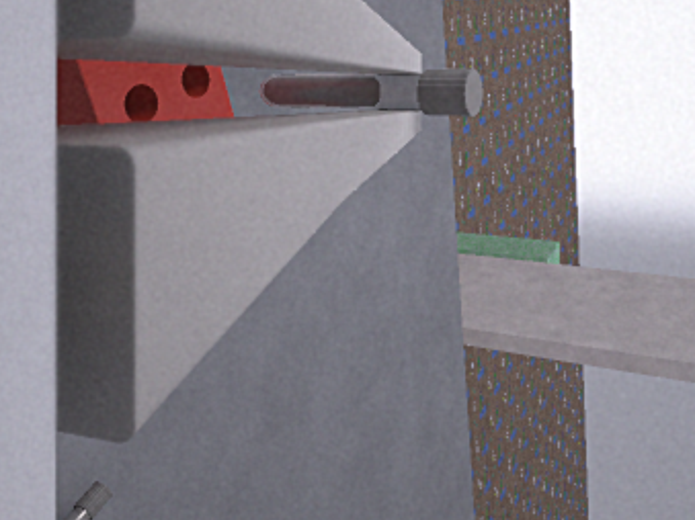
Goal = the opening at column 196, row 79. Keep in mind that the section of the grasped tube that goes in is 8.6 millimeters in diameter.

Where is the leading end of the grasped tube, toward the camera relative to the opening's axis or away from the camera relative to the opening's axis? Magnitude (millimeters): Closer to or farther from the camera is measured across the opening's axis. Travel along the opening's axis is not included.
6.0 mm away
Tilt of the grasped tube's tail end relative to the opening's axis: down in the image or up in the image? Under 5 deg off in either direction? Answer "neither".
neither
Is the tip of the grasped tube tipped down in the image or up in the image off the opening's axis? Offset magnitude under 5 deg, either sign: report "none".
none
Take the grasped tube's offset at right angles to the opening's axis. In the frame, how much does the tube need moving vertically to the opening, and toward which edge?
3.0 mm, toward the top edge
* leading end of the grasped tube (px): (264, 90)
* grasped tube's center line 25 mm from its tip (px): (345, 91)
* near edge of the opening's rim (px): (181, 79)
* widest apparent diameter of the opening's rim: 36 px
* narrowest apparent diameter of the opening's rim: 28 px
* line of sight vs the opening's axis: 44 deg
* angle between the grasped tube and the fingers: 84 deg
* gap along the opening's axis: 17.3 mm
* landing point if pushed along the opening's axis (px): (213, 90)
